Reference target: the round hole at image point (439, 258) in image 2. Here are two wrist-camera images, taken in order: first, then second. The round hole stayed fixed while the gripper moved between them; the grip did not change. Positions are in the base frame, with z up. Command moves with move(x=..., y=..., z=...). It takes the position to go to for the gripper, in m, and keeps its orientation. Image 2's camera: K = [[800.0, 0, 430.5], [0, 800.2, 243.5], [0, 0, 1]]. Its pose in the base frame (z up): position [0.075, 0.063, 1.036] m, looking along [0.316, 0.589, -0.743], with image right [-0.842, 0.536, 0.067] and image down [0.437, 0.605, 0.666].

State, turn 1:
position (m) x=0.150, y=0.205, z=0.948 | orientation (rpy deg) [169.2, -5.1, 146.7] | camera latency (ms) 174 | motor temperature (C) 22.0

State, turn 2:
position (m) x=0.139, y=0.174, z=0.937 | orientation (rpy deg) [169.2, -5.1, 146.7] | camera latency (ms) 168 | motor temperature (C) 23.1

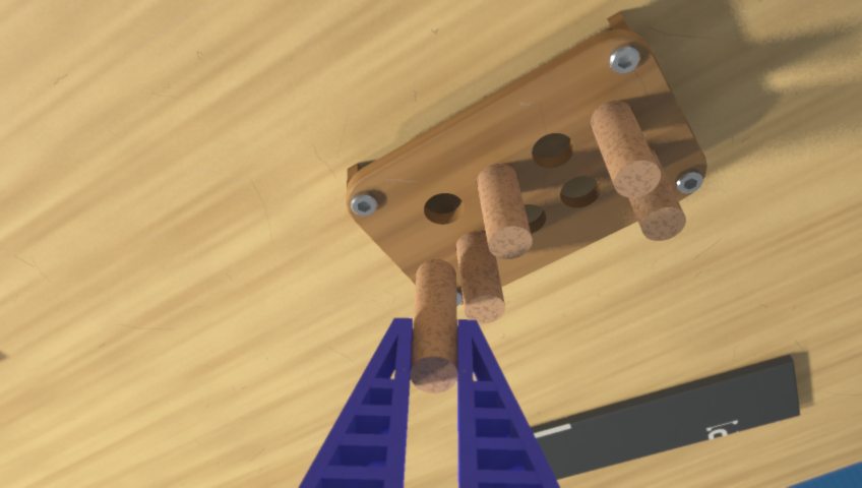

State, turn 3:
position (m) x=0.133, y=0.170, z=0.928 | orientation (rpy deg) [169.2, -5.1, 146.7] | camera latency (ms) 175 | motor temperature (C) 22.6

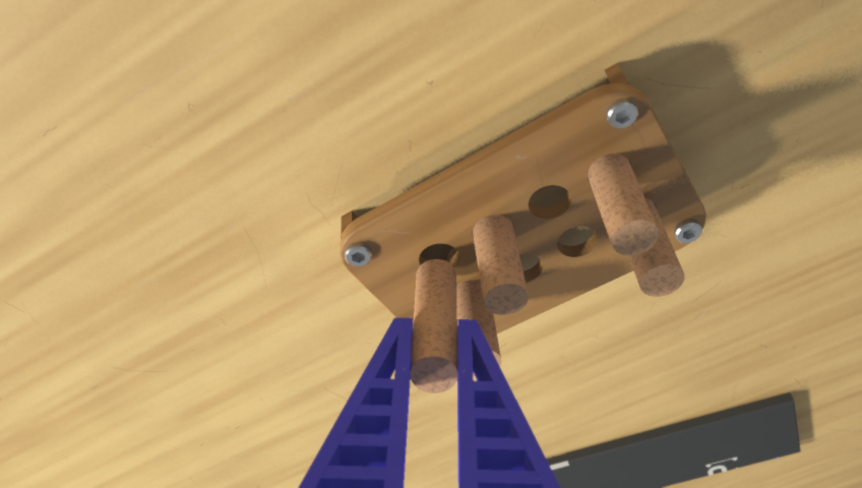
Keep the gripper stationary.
move(x=0.133, y=0.170, z=0.928)

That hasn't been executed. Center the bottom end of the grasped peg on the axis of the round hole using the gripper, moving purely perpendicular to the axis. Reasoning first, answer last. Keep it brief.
Now at x=0.133, y=0.170, z=0.928
Move by x=-0.002, y=-0.001, z=0.000
x: 0.133 - 0.002 = 0.131
y: 0.170 - 0.001 = 0.169
z: 0.928 + 0.000 = 0.928
So: move(x=0.131, y=0.169, z=0.928)

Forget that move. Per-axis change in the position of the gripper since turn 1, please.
x=-0.017, y=-0.035, z=-0.020

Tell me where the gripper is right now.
x=0.133, y=0.170, z=0.928
